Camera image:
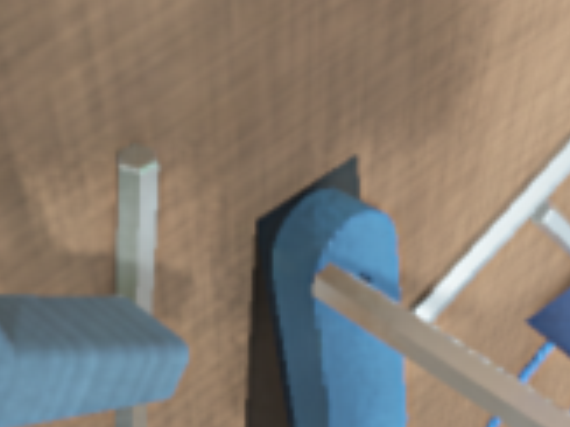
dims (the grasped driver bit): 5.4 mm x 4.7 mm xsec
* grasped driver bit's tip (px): (325, 279)
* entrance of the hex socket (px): (358, 289)
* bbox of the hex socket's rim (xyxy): [344, 271, 372, 307]
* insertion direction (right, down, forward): [-0.65, -0.51, 0.56]
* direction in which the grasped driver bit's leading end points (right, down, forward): [-0.61, -0.54, 0.58]
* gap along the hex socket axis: 1.18 cm
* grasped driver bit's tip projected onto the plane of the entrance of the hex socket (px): (264, 245)
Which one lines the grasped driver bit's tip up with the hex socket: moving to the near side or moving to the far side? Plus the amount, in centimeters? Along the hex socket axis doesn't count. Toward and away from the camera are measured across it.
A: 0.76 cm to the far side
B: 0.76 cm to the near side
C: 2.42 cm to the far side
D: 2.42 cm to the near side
C
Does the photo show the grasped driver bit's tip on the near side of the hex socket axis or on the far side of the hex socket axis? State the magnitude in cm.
near side, 2.42 cm
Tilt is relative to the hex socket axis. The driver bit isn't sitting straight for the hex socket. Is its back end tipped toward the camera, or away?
Toward
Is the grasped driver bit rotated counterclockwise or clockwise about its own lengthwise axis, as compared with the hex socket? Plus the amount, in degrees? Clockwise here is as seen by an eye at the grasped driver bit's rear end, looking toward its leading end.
Can't tell exactly from this view: probably between 11° counterclockwise and 49° counterclockwise. I'd look again from closer, or from another side.
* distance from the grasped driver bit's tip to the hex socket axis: 2.42 cm
